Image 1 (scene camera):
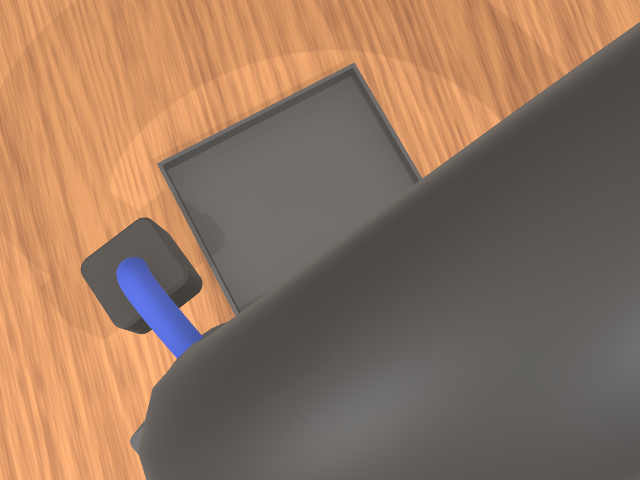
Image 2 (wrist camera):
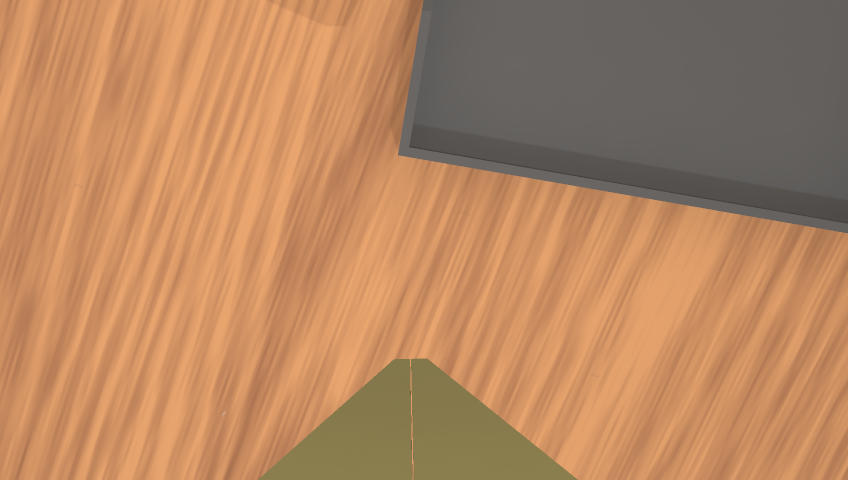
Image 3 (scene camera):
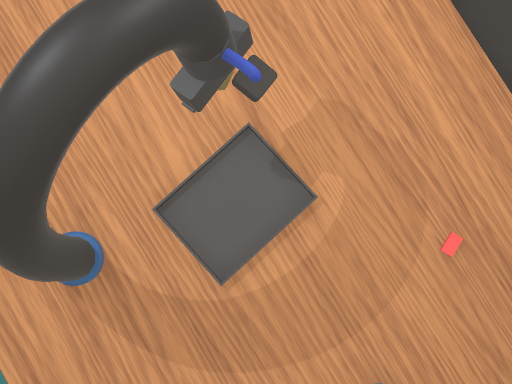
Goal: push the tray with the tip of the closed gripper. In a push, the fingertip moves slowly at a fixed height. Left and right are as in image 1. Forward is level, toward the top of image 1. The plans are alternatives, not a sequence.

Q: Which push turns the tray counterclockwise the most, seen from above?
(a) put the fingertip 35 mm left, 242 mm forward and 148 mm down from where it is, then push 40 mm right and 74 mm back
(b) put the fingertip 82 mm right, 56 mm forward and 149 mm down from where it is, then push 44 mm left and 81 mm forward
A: (a)

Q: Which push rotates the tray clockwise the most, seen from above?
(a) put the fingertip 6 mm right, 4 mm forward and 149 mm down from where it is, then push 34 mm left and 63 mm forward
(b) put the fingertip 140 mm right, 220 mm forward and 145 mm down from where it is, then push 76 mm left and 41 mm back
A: (a)

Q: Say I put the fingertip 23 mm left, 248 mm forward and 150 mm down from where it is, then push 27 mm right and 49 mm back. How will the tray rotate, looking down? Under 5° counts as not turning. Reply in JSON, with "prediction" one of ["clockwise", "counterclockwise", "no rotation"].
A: {"prediction": "no rotation"}

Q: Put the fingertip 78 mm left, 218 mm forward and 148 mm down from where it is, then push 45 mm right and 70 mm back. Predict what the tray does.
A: It slides, and turns counterclockwise by about 20° (seen from above).

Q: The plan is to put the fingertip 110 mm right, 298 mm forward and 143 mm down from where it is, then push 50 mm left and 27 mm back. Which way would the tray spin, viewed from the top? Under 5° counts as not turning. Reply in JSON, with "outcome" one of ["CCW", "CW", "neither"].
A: {"outcome": "CCW"}

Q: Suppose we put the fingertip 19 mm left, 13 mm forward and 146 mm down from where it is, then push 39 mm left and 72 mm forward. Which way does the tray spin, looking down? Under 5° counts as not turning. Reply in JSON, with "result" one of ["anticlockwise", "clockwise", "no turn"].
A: {"result": "clockwise"}

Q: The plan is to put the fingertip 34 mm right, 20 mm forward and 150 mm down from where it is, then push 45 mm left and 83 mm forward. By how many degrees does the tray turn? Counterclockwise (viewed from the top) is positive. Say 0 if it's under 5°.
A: -17

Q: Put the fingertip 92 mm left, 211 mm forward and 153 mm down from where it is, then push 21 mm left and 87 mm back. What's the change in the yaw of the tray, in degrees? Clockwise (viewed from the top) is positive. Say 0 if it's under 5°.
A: -19

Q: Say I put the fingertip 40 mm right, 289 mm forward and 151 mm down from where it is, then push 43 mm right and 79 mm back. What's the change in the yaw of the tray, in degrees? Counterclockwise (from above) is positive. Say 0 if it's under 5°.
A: -22

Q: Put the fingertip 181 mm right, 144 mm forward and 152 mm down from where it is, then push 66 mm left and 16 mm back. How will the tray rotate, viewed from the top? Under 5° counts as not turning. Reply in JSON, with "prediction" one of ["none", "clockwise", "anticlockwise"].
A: {"prediction": "clockwise"}

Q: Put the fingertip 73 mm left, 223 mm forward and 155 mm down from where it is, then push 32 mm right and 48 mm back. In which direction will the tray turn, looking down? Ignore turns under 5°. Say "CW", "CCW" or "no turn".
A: CCW
